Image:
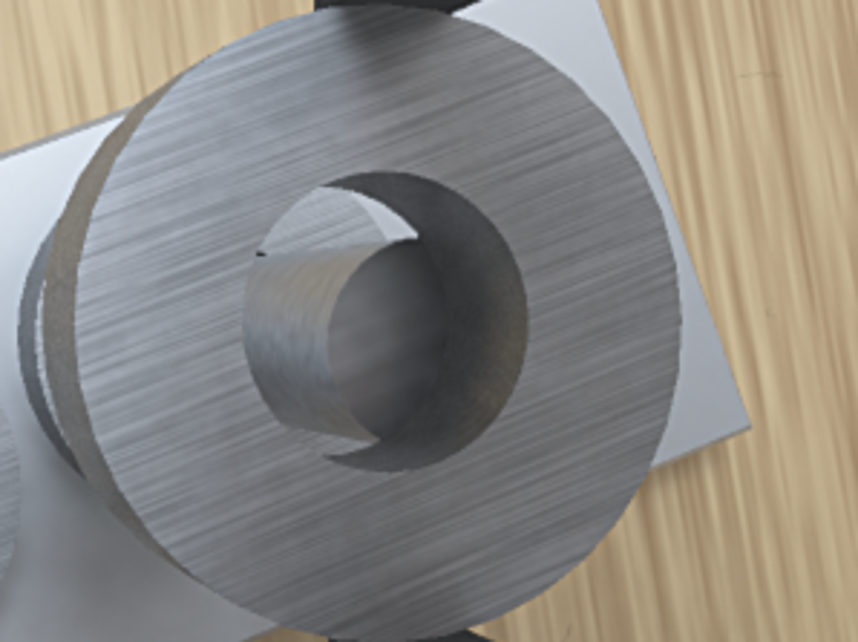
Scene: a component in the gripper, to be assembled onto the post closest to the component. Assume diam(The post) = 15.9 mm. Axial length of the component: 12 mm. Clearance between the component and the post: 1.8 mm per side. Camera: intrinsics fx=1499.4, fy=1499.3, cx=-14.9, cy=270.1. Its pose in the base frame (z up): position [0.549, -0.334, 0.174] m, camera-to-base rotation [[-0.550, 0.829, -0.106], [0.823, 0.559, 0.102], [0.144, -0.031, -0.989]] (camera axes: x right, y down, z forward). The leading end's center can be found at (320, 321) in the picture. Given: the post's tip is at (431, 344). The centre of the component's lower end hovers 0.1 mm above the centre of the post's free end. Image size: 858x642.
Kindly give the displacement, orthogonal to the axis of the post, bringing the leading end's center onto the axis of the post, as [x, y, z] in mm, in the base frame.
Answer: [-3.3, 8.0, 0.0]

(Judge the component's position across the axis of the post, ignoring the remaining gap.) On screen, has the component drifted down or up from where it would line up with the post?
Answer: Up

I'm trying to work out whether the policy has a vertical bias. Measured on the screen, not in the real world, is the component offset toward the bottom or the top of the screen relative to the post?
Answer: Top

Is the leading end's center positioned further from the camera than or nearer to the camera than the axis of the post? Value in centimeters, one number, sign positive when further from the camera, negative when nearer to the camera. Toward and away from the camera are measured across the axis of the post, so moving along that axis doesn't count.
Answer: -0.85

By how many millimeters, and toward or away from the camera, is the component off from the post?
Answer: 8.5 mm toward the camera.

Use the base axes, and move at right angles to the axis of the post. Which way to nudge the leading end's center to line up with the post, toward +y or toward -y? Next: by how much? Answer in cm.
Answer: +y, 0.80 cm

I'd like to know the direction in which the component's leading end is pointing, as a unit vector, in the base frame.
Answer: [0.00, 0.00, -1.00]

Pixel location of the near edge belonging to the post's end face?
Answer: (327, 342)

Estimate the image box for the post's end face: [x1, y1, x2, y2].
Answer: [327, 236, 533, 453]

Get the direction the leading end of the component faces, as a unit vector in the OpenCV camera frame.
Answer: [-0.14, 0.03, 0.99]

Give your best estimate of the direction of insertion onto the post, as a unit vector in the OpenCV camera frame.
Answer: [-0.14, 0.03, 0.99]

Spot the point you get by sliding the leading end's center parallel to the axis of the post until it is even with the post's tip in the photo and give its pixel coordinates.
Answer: (320, 321)
